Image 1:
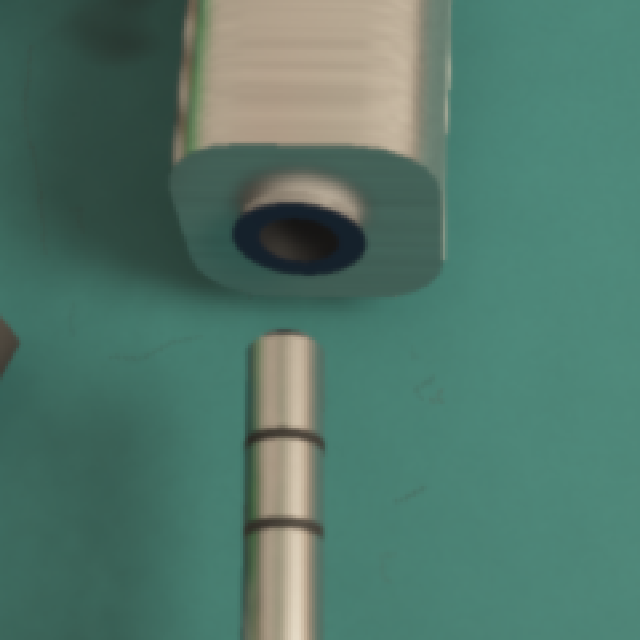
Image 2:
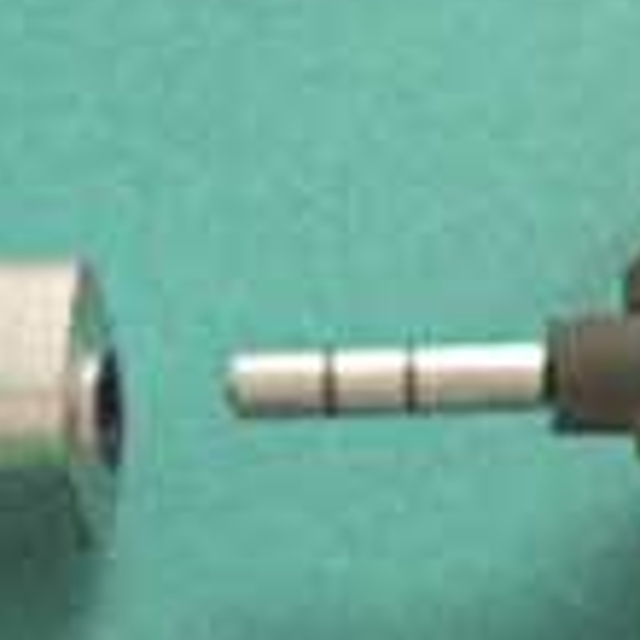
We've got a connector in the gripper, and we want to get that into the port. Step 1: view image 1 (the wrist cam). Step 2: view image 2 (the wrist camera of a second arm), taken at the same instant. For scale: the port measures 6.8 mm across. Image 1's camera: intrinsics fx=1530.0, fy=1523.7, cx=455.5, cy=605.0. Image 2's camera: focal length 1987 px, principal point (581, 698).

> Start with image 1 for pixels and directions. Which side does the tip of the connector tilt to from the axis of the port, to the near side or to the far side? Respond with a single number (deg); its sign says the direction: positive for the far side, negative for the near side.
-1
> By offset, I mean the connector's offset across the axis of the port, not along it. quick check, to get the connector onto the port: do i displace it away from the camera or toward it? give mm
away from the camera, 3 mm
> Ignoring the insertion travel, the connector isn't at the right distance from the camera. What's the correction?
Move it farther from the camera.
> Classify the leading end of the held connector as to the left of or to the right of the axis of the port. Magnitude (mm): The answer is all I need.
1 mm left
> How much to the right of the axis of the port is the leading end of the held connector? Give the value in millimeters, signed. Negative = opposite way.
-1
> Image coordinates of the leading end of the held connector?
(286, 342)
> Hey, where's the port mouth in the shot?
(299, 239)
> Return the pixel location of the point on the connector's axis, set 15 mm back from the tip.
(283, 513)
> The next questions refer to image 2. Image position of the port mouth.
(109, 410)
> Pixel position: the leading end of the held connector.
(229, 388)
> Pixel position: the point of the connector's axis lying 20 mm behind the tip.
(443, 381)
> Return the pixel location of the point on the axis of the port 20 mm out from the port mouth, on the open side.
(320, 409)
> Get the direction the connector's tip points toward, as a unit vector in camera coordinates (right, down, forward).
[-1.00, 0.04, -0.04]
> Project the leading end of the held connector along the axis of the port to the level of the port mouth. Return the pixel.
(102, 389)
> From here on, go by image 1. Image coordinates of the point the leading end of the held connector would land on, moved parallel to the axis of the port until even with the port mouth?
(294, 217)
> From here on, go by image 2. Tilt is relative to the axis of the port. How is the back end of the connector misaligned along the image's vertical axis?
Tilted up
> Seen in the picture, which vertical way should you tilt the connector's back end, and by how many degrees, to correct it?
Down, 2°
